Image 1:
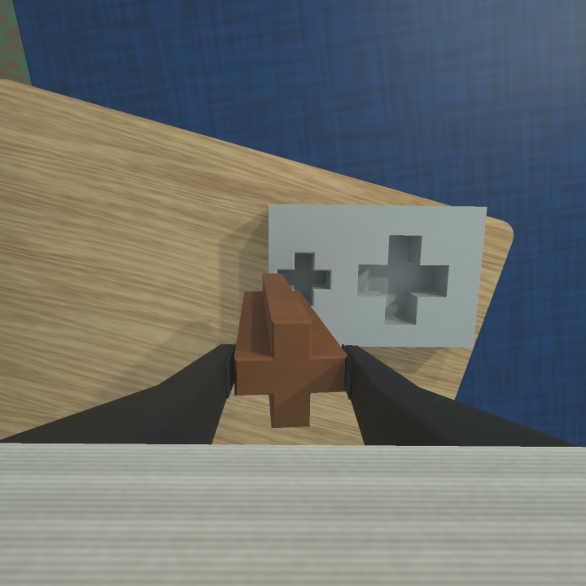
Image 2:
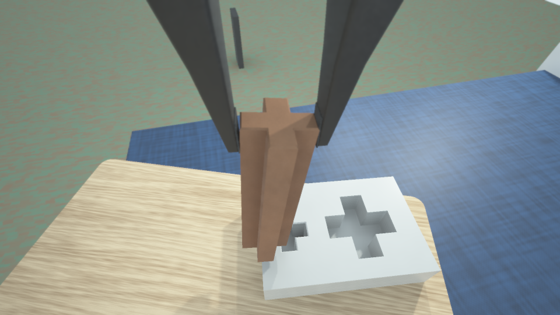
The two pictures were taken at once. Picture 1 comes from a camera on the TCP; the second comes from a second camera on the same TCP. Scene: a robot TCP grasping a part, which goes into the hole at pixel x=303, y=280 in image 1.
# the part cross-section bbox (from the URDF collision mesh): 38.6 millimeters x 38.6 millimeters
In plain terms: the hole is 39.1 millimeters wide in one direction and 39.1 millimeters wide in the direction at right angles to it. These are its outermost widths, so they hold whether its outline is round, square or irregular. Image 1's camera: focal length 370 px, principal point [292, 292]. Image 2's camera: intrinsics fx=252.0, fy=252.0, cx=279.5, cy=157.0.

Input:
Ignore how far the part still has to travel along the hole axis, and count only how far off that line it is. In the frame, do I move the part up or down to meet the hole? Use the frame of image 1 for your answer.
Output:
up
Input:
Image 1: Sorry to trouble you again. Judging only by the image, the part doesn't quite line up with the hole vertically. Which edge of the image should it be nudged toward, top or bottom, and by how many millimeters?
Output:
Top, 12.7 mm
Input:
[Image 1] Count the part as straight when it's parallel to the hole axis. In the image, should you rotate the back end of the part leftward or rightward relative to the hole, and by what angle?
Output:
Leftward, 5°
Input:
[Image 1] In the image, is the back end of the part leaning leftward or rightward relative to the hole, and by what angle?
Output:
Rightward, 5°
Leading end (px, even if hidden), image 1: [272, 300]
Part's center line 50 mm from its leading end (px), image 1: [276, 316]
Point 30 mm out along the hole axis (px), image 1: [305, 286]
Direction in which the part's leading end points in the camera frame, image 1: [-0.10, -0.17, 0.98]
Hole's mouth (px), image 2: [286, 230]
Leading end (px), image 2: [264, 240]
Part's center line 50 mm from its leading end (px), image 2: [267, 211]
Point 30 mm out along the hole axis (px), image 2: [287, 215]
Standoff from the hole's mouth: 13.5 mm
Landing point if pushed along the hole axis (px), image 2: [264, 246]
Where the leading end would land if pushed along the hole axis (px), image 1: [273, 297]
